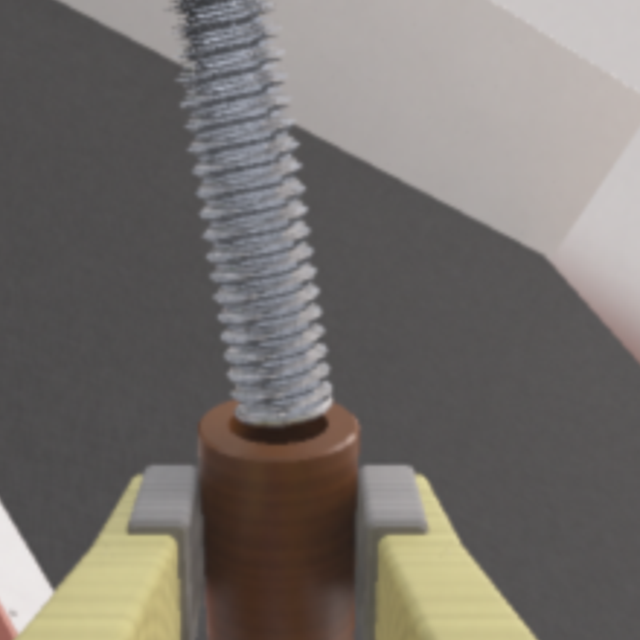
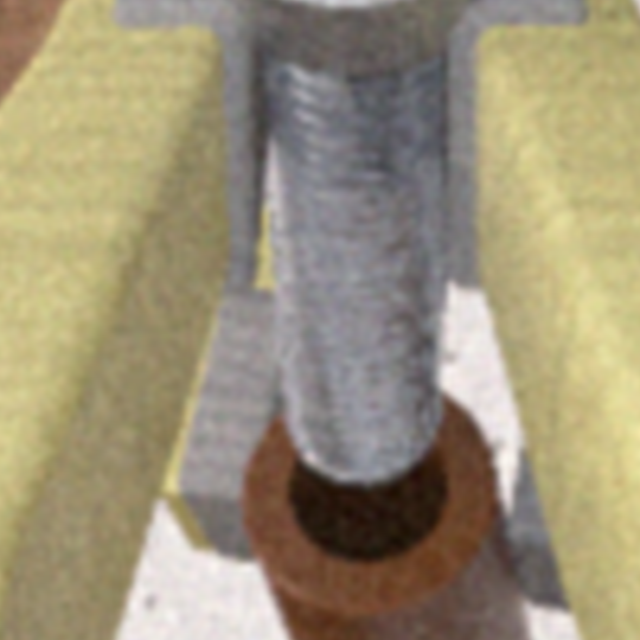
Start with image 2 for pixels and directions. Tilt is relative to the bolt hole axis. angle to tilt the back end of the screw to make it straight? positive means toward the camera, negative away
-7°
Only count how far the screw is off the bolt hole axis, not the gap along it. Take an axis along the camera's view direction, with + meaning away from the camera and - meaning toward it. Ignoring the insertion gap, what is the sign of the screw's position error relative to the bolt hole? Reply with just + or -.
+
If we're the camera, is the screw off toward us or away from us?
away from us
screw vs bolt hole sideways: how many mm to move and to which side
1 mm, left
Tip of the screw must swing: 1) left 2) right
2
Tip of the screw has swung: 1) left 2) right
1
